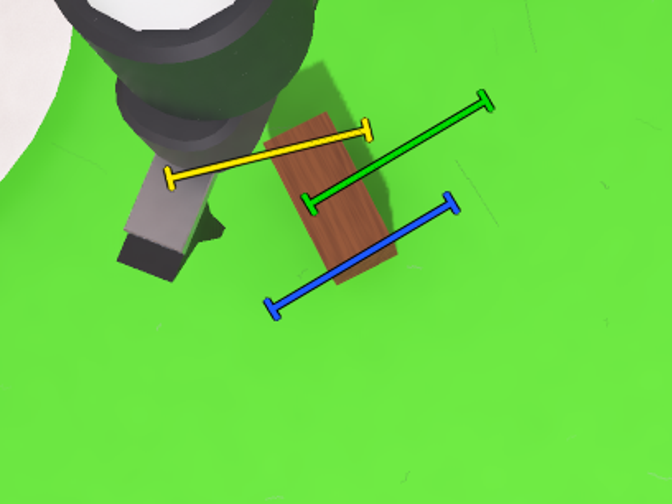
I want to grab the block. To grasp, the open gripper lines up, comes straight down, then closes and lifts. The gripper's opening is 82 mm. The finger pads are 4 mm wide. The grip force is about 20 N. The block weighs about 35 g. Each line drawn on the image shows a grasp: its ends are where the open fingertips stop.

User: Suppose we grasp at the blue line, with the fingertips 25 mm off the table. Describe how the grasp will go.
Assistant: It's held firmly, and lifts cleanly.
